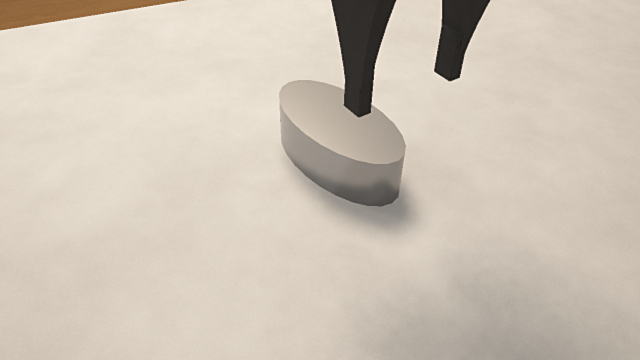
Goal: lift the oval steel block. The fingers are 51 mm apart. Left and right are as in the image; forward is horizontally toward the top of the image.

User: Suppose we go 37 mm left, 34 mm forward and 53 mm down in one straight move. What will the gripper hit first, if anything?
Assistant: The oval steel block
